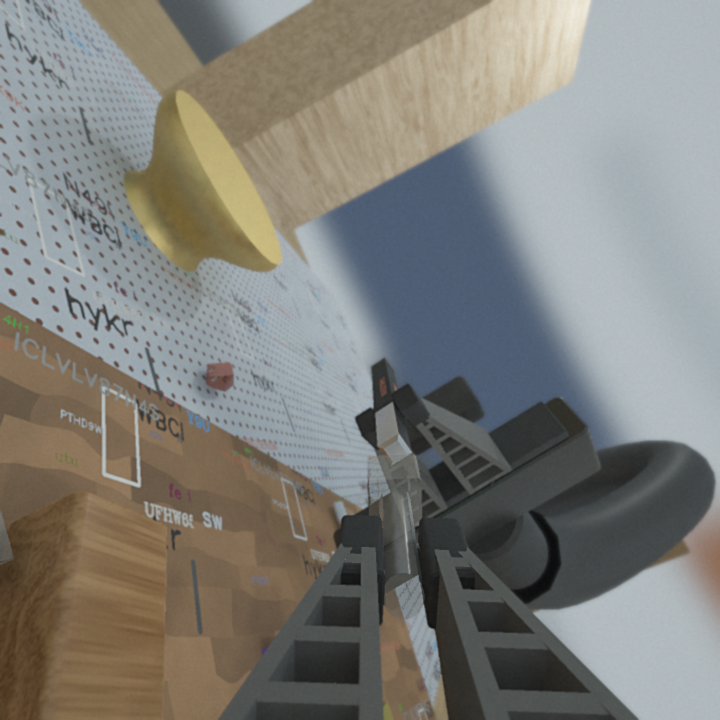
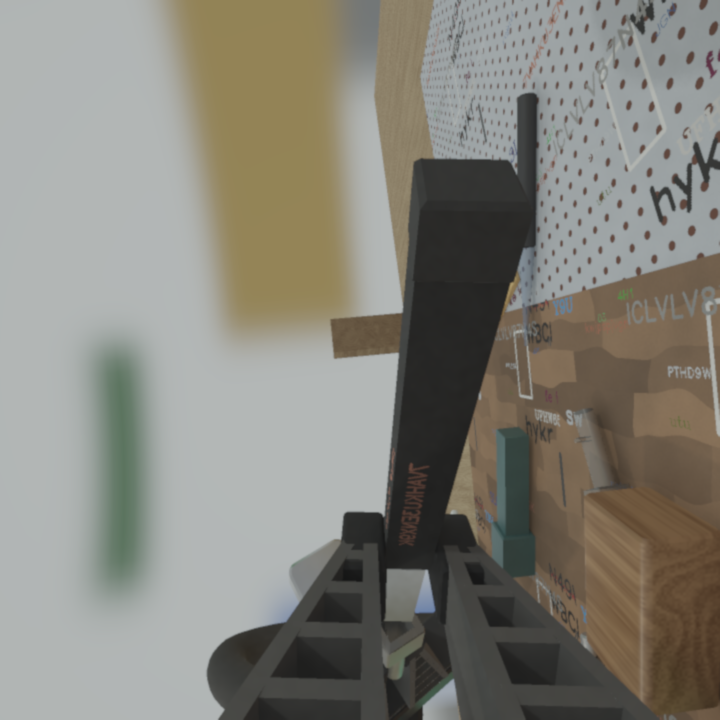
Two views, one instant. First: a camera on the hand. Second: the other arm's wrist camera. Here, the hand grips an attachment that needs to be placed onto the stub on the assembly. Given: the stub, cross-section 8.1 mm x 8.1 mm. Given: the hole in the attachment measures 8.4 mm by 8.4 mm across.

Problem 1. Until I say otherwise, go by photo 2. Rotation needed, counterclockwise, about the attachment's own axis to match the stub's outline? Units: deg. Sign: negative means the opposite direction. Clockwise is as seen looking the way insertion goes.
31

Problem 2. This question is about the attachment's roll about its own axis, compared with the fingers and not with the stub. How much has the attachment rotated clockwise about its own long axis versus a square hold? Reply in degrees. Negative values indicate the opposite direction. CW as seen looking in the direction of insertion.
-5

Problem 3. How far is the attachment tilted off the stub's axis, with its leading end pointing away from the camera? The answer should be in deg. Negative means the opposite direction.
1

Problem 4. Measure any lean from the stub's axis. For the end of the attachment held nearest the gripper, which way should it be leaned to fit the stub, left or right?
left

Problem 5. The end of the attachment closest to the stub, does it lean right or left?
It leans left.

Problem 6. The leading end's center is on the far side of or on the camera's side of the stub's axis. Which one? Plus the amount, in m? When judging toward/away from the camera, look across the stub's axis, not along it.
Far side, 0.0022 m

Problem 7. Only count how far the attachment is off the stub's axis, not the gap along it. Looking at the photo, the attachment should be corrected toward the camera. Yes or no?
Yes
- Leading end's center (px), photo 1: x=392, y=476
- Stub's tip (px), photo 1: x=395, y=451
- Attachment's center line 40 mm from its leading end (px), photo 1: x=401, y=572
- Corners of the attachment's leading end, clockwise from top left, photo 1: x=367, y=455, x=415, y=453, x=417, y=497, x=370, y=499
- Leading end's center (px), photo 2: x=394, y=621
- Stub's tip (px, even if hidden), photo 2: x=395, y=605
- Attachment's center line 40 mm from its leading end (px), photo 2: x=391, y=659
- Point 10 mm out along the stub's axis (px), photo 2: x=393, y=617
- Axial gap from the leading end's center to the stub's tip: 0.0205 m
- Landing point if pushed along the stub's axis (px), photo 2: x=399, y=597
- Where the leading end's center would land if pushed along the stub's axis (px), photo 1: x=389, y=448
